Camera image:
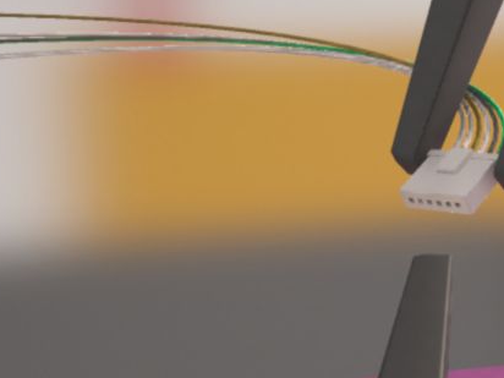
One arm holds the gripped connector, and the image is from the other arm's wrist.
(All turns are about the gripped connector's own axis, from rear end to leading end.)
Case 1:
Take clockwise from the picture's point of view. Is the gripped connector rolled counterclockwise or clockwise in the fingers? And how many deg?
counterclockwise, 8°
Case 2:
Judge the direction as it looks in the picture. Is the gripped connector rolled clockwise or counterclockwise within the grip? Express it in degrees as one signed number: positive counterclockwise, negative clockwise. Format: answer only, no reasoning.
8
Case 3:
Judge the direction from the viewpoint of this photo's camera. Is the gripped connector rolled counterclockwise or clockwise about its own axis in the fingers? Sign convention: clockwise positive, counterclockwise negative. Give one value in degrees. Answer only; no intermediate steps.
-8
